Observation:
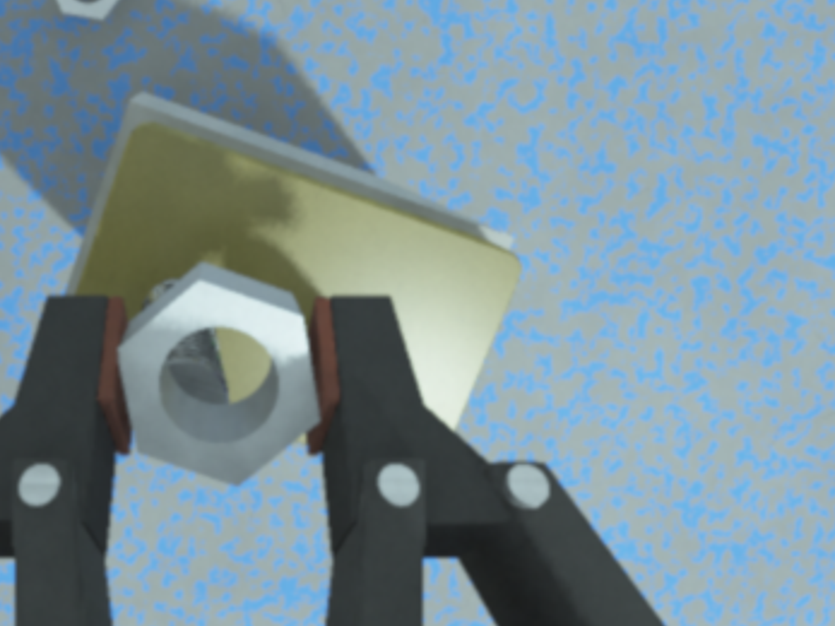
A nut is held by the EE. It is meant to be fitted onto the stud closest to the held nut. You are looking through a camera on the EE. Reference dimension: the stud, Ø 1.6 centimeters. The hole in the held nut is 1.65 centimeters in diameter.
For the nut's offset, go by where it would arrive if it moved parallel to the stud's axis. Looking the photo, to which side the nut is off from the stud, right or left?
Right

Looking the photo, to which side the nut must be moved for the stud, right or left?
Left

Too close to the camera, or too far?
Too close.

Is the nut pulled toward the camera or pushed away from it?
pulled

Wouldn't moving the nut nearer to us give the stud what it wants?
No

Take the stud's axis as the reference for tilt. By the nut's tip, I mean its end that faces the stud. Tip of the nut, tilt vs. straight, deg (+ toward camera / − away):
-5°

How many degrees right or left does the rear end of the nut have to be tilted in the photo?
4° right.

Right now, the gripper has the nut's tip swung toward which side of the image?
Right

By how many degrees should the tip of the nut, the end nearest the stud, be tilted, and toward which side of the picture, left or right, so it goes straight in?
4° to the left
